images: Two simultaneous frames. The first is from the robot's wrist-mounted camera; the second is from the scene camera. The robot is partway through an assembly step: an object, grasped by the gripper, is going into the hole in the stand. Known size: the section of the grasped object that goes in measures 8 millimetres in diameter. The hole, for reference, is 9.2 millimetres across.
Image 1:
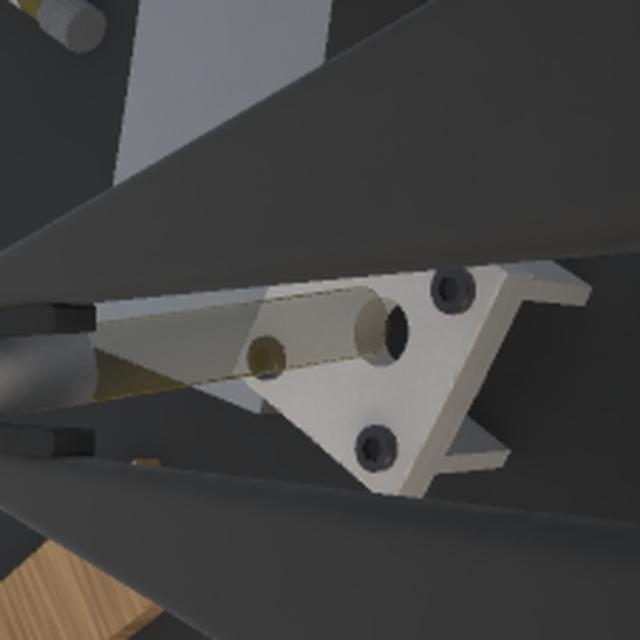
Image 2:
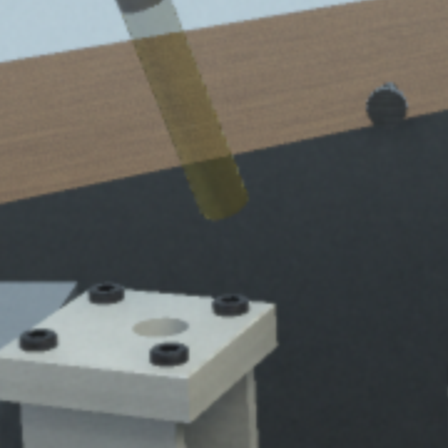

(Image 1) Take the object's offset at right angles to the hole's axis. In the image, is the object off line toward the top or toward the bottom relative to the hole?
Toward the top

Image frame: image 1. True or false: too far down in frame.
False

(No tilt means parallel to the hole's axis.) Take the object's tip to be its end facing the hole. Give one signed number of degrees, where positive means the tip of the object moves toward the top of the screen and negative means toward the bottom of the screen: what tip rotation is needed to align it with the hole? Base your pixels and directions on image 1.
-9.2

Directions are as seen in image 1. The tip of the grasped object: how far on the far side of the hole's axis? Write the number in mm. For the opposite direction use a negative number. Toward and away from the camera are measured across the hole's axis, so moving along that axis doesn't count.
-11.5

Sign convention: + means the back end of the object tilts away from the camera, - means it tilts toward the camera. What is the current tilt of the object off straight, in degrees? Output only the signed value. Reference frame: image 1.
+17.6

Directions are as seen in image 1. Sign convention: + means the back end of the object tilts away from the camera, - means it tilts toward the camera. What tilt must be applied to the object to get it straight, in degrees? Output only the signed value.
-17.6
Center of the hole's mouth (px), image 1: [380, 331]
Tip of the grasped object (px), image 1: [370, 320]
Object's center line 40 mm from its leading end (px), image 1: [58, 367]
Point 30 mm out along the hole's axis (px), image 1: [233, 325]
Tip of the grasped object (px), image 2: [225, 207]
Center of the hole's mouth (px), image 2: [160, 327]
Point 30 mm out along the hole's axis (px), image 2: [150, 145]
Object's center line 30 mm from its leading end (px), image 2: [160, 43]
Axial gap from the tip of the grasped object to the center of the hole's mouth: 18.7 mm
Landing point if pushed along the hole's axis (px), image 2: [231, 319]
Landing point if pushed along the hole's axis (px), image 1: [453, 325]
